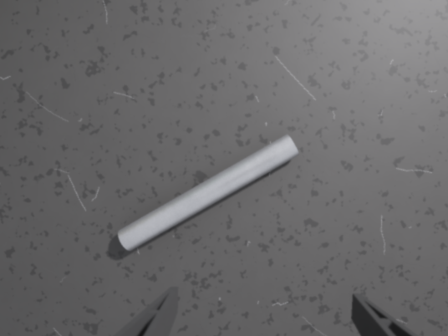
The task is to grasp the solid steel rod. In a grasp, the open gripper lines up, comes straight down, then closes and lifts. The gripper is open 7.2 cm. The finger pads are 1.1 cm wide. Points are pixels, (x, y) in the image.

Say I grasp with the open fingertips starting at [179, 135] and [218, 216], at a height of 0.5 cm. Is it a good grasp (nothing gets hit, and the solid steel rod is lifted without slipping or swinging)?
Yes.
